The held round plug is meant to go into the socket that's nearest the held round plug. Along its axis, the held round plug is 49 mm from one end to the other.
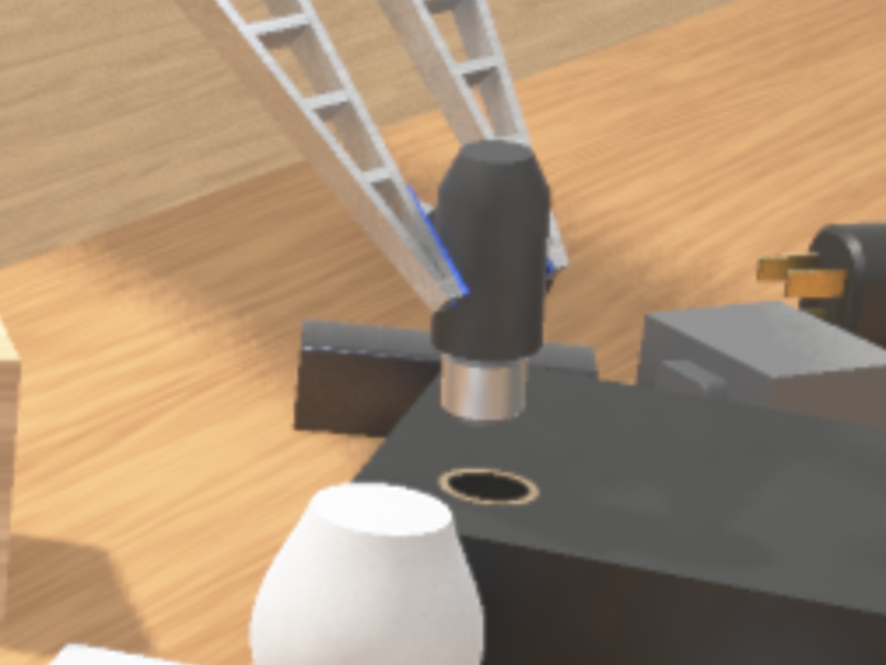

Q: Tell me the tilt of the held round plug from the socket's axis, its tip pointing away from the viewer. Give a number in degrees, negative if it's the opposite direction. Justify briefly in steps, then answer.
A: Tip at [482, 415]
30 mm back along its center line: [491, 255]
If it were straight, that would be at [502, 253]
The difference has a component of 2.7 px toward the viewer
At about 1.59 px/mm, that's 2.7 / 1.59 = 1.7 mm
Its tail end leans asin(1.7 / 30) = 3° that way, so its tip points away from the viewer
Answer: 3
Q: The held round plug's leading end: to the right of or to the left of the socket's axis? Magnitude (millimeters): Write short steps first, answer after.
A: Tip at [482, 415], socket at [488, 486]
Gap along the axis ≈ 15.6 mm
Pushed straight in, it lands at [471, 498]
Its miss has a component of 15.4 px to the left
Scale that way ≈ 5.59 px/mm
Offset = 15.4 / 5.59 = 2.8 mm
Answer: 2.8 mm left
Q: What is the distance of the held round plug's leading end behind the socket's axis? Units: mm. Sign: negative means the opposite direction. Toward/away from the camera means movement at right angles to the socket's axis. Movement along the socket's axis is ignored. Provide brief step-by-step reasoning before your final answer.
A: Tip at [482, 415], socket at [488, 486]
Gap along the axis ≈ 15.6 mm
Pushed straight in, it lands at [471, 498]
Its miss has a component of 13.5 px toward the viewer
Scale that way ≈ 1.9 px/mm
Offset = 13.5 / 1.9 = 7.1 mm
Answer: -7.1
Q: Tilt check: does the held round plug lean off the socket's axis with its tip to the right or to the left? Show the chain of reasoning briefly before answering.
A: Tip at [482, 415]
30 mm back along its center line: [491, 255]
If it were straight, that would be at [502, 253]
The difference has a component of 10.9 px to the left
At about 5.79 px/mm, that's 10.9 / 5.79 = 1.9 mm
Its tail end leans asin(1.9 / 30) = 4° that way, so its tip points to the right
Answer: Right
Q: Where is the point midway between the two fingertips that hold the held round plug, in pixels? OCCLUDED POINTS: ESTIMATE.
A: [502, 288]
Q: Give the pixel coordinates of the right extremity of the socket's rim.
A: [530, 491]
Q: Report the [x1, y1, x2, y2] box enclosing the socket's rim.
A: [447, 472, 530, 501]
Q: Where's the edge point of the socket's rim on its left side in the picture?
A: [447, 481]
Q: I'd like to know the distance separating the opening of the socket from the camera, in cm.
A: 60.0 cm
